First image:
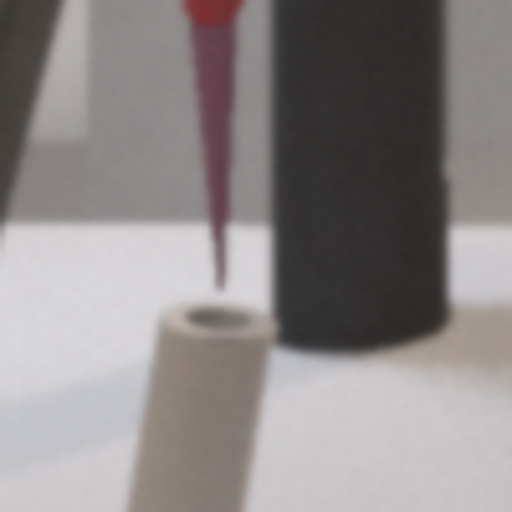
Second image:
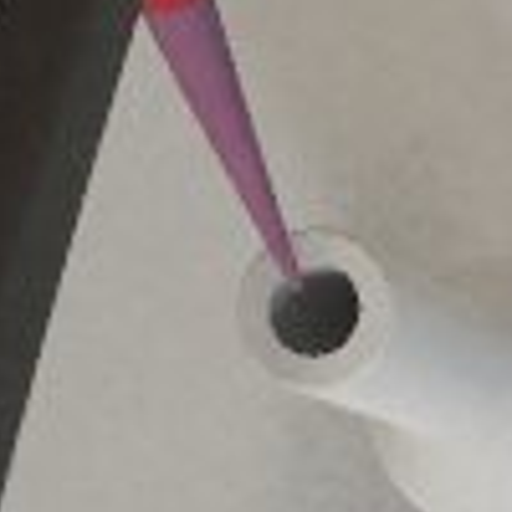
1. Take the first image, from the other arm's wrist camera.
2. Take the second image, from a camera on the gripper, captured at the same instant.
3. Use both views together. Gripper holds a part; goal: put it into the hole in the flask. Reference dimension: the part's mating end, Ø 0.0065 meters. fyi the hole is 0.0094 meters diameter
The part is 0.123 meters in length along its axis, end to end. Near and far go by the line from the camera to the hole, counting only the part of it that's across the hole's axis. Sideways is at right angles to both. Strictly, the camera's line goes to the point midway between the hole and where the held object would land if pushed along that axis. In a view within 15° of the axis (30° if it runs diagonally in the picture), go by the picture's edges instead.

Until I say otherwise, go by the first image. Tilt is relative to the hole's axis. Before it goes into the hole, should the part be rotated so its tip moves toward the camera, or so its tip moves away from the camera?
It should be rotated so its tip moves toward the camera.

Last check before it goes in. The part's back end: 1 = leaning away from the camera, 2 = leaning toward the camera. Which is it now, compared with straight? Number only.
2

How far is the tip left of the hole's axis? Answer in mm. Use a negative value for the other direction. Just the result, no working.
0

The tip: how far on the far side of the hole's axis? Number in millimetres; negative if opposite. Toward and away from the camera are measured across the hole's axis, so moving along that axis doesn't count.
-1

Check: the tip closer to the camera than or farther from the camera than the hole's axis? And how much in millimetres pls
1 mm closer
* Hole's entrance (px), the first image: (218, 318)
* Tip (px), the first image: (221, 288)
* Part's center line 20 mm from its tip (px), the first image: (217, 165)
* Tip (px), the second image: (297, 286)
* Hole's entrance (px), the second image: (313, 309)
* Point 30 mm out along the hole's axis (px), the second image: (200, 256)
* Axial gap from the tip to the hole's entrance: 4 mm
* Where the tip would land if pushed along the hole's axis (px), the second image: (312, 293)
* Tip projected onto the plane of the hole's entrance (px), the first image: (215, 322)

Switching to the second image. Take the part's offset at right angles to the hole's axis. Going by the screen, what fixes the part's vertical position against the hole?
Bring it lower

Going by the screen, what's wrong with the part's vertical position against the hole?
It's high

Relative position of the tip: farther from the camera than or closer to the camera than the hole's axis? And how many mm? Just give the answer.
1 mm farther
